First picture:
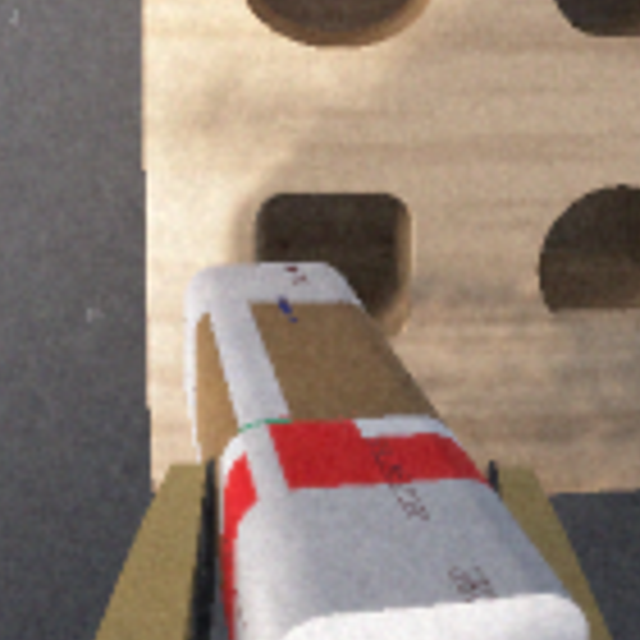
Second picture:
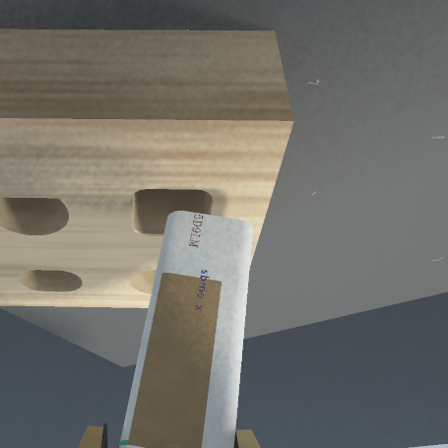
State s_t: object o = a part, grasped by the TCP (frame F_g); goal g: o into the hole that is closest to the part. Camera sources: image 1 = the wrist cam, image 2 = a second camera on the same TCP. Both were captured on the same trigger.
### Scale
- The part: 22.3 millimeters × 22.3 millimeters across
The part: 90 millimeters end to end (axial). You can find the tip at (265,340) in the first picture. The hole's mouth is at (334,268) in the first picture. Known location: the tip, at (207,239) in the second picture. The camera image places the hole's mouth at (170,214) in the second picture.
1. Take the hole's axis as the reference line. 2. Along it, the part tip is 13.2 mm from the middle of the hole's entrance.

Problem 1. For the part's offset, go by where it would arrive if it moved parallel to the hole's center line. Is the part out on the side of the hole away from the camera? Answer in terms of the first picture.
Yes

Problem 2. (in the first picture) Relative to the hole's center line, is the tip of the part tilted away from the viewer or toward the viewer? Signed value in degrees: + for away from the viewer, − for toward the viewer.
+1

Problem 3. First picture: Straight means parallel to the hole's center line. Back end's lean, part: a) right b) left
a

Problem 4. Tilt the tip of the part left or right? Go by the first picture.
Right
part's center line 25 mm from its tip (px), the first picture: (291,406)
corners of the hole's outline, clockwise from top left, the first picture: (257,192), (412,194), (408,340), (257,339)
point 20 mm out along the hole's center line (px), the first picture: (335,309)
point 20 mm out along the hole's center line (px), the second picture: (171,273)
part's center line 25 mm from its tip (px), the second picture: (194,324)
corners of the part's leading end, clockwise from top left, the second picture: (167,208), (255,222), (242,266), (165,253)
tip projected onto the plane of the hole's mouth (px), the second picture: (205,200)
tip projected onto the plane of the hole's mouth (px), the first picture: (269,312)

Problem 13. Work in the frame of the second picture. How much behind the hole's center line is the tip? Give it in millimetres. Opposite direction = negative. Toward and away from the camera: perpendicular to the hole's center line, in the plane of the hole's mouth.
-6.2

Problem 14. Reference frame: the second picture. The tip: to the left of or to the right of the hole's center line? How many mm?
10.0 mm right

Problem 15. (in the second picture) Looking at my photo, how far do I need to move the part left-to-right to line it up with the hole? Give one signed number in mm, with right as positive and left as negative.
-10.0 mm
